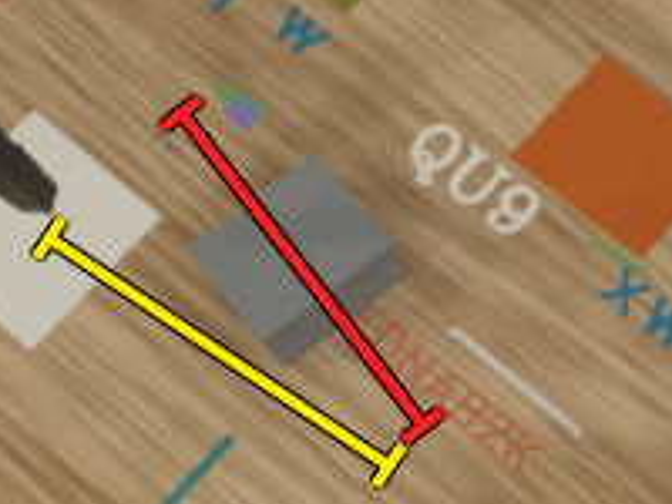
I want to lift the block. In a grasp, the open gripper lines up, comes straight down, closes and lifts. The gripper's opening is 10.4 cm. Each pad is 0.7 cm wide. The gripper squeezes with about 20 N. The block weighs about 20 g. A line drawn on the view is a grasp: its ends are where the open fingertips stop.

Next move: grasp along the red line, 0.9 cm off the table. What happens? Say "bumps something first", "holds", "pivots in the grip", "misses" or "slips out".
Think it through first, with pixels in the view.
Open fingertips: (181, 113) and (423, 425)
Way in: clear.
The fingers overlap it by 1.0 cm from their tips.
Width at the pads: 3.0 cm
Once gripped, the pads press on it head-on.
Weight: about 20 g
Center of mass: (299, 262), 0.1 cm horizontally from the middle of where it's gripped
The pads can hold that.
Answer: holds
